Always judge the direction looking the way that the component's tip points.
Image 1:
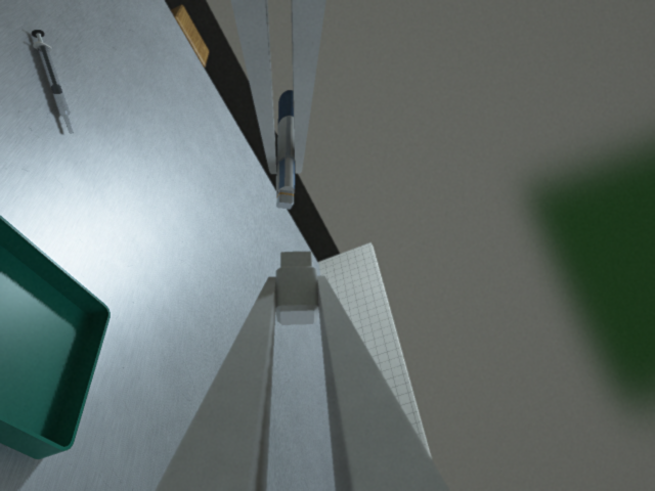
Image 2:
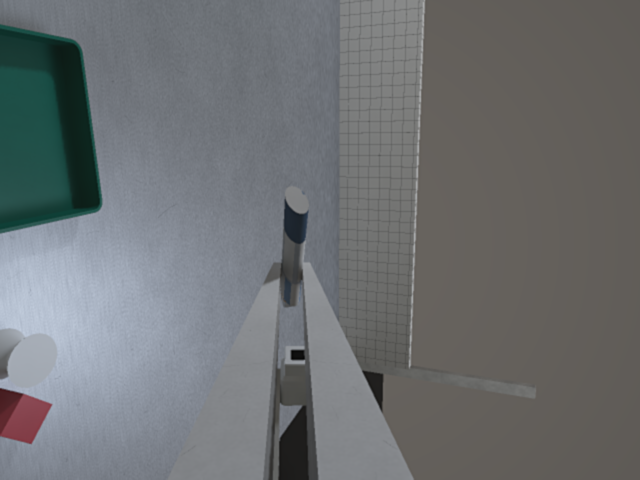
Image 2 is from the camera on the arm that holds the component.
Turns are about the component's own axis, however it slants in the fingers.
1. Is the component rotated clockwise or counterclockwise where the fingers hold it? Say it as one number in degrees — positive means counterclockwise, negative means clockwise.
15
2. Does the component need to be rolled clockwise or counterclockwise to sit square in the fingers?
Clockwise
